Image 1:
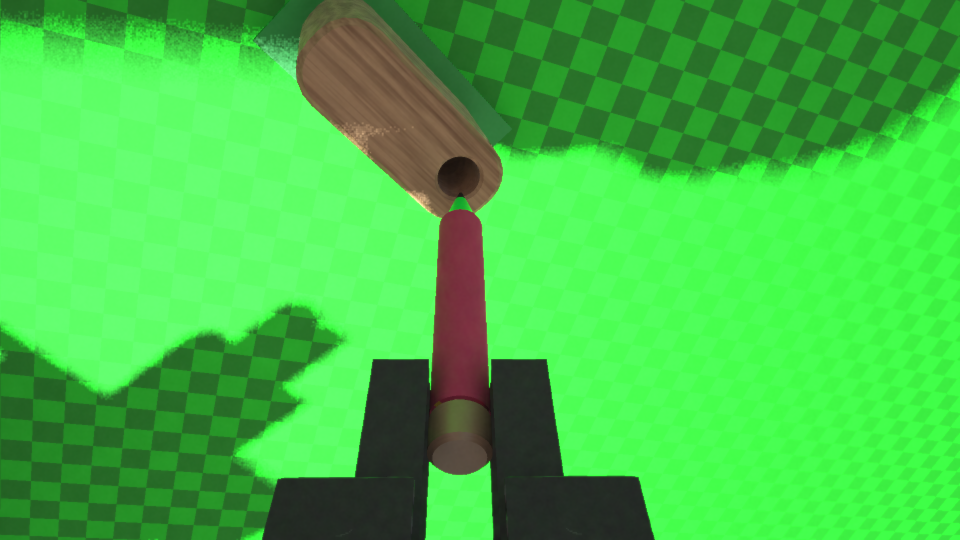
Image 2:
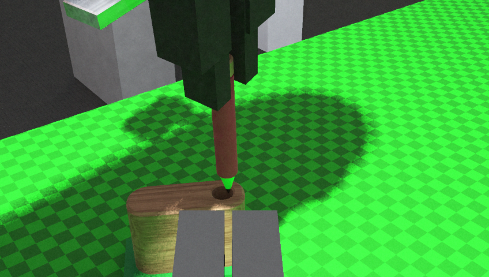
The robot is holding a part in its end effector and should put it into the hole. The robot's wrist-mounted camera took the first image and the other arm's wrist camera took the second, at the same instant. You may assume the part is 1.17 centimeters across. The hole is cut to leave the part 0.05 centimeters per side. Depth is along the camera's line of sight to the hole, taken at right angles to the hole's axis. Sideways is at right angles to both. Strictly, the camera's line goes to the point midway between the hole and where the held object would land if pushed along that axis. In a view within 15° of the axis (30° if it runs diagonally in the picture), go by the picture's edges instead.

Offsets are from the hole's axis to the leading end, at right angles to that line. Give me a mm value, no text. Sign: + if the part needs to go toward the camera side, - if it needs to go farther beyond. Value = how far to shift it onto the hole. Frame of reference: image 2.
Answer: -2.6
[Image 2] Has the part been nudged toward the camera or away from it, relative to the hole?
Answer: Toward it
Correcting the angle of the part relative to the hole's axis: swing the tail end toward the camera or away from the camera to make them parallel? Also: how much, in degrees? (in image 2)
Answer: away, 12.3°
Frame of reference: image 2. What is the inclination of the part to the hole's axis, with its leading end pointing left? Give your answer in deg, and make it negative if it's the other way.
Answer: -1.3
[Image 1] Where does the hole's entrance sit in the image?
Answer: (459, 178)
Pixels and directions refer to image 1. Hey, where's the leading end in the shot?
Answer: (460, 194)
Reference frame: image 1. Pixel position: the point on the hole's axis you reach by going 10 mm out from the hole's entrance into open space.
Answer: (465, 191)
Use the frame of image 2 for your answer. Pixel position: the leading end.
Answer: (228, 192)
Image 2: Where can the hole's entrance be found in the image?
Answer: (222, 191)
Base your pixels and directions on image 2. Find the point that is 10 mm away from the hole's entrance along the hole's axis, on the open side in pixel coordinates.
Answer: (221, 177)
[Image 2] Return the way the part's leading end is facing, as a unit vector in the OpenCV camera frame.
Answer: [0.02, 0.71, 0.70]
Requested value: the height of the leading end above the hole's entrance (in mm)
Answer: 1.5 mm
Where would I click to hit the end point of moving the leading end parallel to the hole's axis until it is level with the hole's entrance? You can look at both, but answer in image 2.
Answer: (228, 194)
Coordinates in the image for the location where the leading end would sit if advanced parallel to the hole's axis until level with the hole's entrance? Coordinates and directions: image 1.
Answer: (459, 192)
